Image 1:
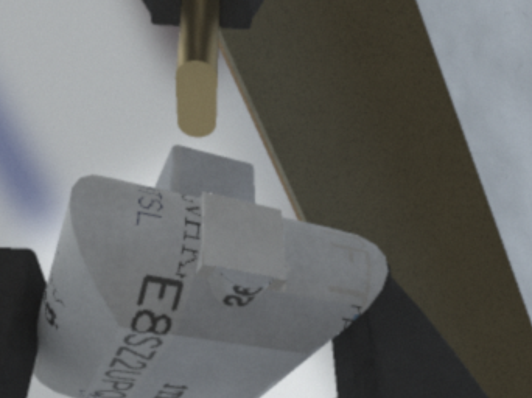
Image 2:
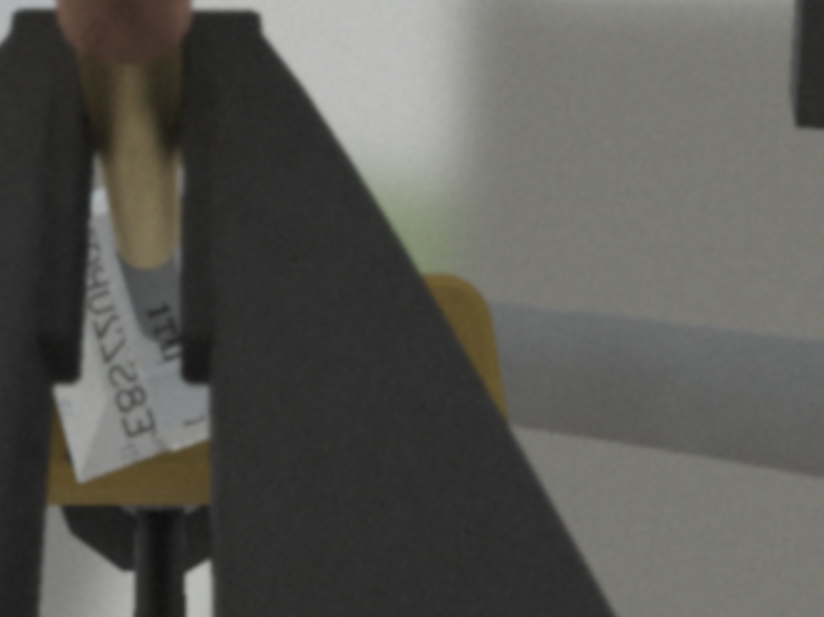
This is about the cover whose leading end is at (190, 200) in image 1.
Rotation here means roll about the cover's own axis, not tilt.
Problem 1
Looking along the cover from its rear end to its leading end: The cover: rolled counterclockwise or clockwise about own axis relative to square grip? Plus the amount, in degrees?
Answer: 19° clockwise
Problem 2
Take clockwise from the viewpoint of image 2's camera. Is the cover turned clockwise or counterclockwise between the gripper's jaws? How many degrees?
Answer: 19° counterclockwise
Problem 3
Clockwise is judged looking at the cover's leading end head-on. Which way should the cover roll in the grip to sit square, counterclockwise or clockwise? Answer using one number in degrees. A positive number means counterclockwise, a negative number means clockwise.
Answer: -19
